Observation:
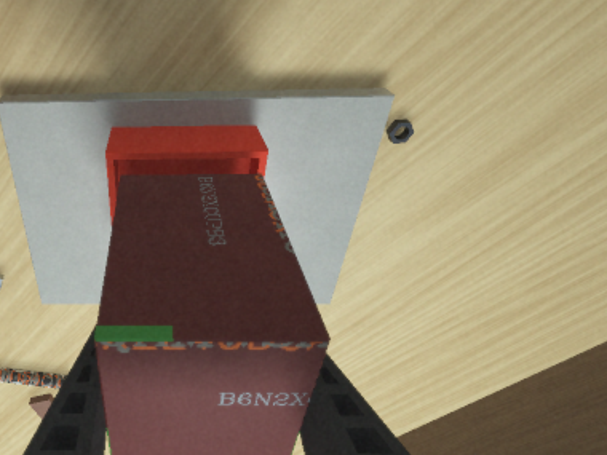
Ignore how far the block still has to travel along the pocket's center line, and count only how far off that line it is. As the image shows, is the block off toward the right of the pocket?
Yes
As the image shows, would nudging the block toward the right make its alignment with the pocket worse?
Yes
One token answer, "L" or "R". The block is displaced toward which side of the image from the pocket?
R
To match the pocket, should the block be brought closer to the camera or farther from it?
Farther
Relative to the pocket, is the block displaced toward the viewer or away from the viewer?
Toward the viewer
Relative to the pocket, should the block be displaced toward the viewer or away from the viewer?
Away from the viewer
